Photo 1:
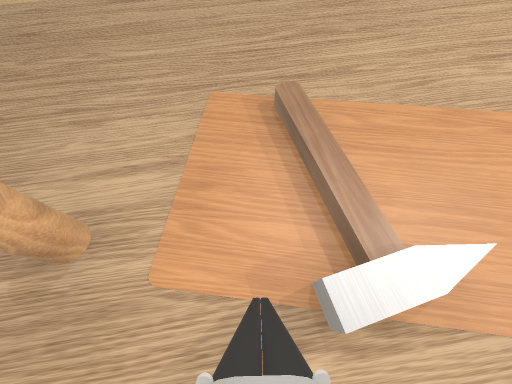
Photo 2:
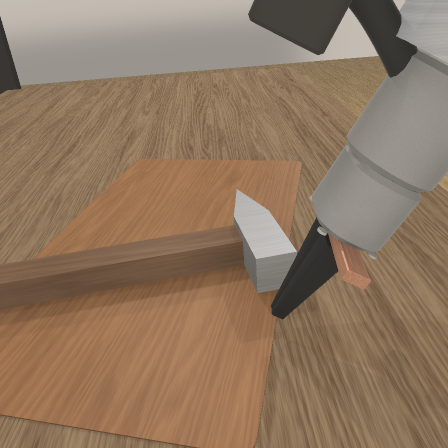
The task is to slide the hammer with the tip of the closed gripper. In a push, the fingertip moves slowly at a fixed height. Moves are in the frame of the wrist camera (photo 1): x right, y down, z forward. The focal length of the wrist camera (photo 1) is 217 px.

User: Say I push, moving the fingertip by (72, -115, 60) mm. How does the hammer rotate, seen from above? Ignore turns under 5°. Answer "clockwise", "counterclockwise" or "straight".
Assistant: clockwise

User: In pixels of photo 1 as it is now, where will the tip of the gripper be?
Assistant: (341, 136)

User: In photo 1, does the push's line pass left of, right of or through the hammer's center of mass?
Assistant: Left of it
